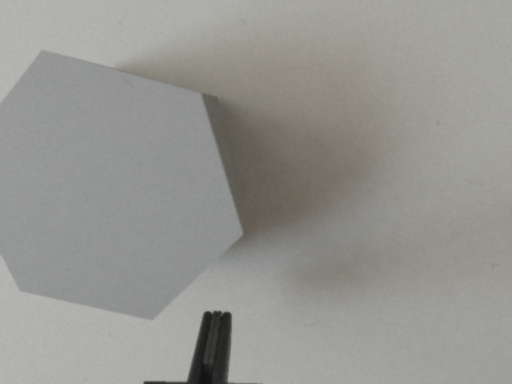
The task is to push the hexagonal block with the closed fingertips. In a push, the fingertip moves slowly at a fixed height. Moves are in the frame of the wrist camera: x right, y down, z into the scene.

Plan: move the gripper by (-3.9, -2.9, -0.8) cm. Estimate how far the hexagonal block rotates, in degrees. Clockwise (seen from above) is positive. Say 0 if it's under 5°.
26

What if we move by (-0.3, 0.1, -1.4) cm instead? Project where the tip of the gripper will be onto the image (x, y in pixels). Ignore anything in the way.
(205, 348)
